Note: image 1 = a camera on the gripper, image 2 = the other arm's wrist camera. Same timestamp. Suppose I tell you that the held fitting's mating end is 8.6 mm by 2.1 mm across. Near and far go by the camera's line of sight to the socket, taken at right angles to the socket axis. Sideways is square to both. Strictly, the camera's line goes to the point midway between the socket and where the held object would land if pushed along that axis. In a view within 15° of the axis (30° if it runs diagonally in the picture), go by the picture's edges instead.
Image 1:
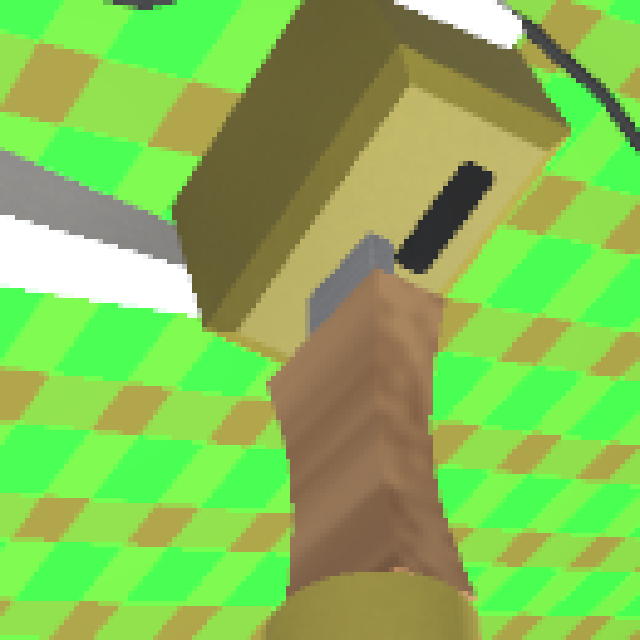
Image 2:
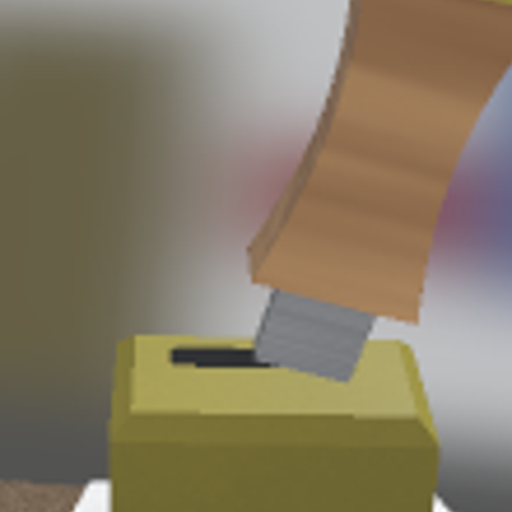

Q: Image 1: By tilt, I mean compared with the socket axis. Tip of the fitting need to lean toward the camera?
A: No
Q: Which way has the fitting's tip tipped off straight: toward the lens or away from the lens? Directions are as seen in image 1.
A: Toward the lens, by 9°.
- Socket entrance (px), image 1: (443, 218)
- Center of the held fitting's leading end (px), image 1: (348, 270)
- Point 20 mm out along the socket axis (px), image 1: (512, 351)
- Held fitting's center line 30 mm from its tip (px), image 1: (366, 568)
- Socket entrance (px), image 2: (225, 357)
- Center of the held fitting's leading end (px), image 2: (300, 365)
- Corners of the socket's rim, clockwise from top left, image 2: (170, 346), (279, 348), (281, 367), (169, 366)
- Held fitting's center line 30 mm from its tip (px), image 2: (426, 40)
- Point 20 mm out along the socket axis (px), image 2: (232, 149)
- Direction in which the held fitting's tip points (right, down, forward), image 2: [-0.28, 0.86, 0.42]
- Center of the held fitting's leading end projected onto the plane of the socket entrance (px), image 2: (298, 390)
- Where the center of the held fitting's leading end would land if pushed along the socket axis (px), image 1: (342, 255)
